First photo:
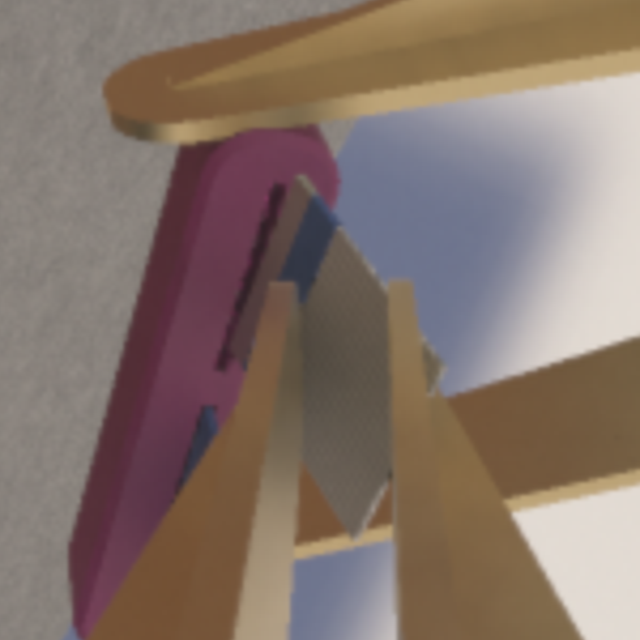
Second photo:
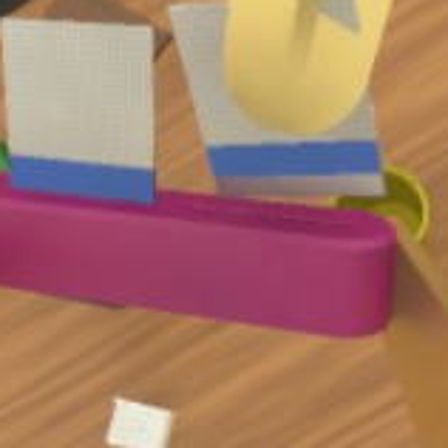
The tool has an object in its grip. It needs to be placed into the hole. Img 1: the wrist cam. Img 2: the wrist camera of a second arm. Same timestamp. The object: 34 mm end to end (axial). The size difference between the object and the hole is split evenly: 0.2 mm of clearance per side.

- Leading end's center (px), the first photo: (265, 264)
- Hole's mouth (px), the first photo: (249, 281)
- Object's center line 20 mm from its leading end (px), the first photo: (340, 374)
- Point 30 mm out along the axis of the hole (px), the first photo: (295, 424)
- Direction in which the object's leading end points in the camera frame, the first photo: [-0.52, -0.65, 0.55]
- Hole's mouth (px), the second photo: (269, 215)
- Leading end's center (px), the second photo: (300, 194)
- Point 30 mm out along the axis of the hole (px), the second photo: (273, 31)
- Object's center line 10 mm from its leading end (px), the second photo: (288, 141)
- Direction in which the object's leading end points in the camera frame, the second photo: [0.20, 0.83, 0.53]
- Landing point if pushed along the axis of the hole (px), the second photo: (299, 219)
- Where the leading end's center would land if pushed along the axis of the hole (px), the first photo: (259, 247)
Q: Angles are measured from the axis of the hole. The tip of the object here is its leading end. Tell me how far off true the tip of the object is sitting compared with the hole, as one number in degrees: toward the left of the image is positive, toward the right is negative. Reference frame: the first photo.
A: 12°
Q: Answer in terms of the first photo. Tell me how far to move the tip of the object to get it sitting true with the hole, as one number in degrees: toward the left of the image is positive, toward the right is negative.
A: -12°
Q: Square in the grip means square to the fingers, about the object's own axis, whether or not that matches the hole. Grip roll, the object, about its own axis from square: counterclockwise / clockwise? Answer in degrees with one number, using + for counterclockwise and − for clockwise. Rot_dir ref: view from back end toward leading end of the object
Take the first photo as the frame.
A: -24
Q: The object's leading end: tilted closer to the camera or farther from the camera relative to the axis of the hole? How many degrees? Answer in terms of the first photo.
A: 16° closer
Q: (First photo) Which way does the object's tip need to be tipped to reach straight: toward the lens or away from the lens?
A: Away from the lens, by 16°.
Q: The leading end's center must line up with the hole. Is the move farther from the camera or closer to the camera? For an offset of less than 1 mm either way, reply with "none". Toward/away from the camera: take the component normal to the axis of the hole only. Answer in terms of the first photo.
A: Farther
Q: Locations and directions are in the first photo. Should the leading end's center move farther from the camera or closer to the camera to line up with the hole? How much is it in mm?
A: 4.4 mm farther
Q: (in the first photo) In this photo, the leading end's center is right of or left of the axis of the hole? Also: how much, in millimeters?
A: 2.5 mm right
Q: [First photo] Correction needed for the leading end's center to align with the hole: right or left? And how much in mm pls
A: 2.5 mm left
